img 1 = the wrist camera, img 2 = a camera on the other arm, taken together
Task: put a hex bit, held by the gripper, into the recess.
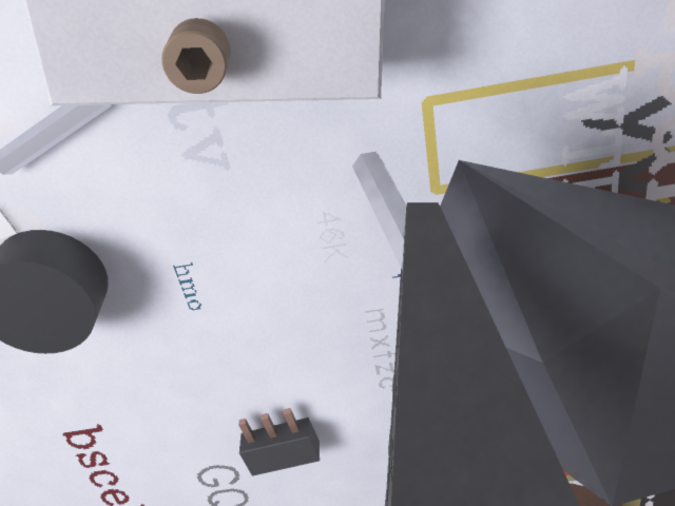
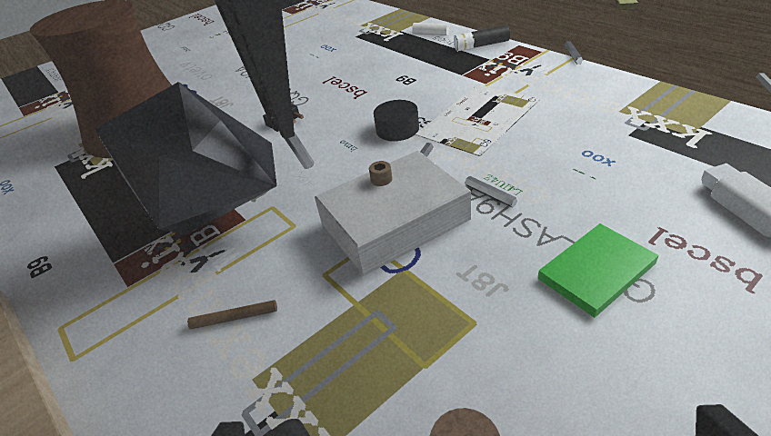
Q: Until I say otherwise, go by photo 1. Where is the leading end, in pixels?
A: (366, 162)
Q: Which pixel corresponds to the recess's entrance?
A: (194, 63)
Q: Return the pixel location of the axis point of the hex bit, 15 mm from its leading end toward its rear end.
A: (391, 210)
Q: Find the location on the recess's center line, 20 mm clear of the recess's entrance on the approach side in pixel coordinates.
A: (179, 103)
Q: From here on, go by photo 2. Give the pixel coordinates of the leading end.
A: (309, 165)
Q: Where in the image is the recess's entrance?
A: (379, 166)
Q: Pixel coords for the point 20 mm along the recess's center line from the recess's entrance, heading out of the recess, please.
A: (375, 136)
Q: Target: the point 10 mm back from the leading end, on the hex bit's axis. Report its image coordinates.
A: (300, 151)
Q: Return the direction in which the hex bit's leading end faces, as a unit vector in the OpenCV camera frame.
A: [0.42, 0.71, 0.56]
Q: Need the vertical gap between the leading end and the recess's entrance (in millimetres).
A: 5.8 mm
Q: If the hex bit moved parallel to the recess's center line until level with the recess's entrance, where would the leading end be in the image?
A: (311, 174)
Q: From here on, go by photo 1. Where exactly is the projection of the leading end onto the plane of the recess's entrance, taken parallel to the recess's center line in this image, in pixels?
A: (364, 150)
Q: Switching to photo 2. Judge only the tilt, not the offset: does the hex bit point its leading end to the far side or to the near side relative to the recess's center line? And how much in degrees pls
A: near side, 7°
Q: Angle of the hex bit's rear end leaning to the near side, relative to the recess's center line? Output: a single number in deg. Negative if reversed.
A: -7
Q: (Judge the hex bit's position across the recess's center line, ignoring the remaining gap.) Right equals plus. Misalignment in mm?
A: -38.3 mm
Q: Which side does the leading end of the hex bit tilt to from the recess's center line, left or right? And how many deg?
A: right, 18°
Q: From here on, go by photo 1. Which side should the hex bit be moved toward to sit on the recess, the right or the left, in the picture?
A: left
